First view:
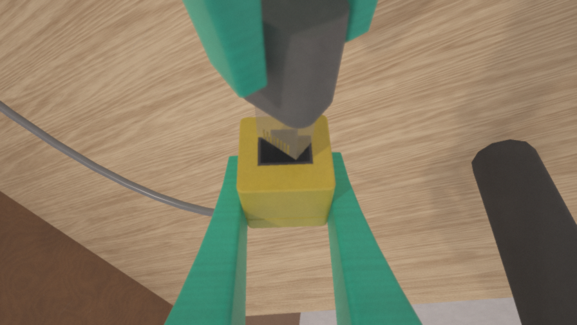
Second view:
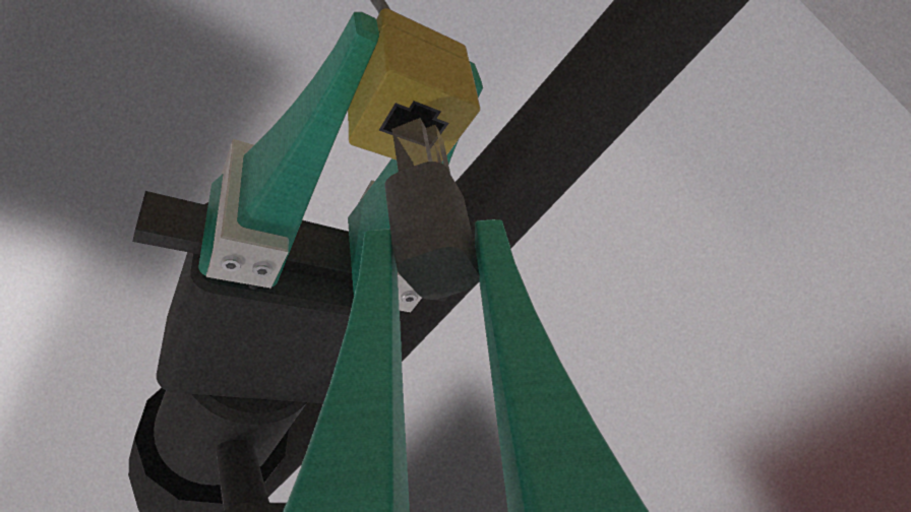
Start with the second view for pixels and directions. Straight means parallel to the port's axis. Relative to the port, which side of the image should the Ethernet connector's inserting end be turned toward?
Right
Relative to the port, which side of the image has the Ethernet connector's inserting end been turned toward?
Left
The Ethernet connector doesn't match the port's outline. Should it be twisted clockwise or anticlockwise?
anticlockwise
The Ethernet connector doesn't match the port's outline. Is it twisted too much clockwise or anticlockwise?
clockwise
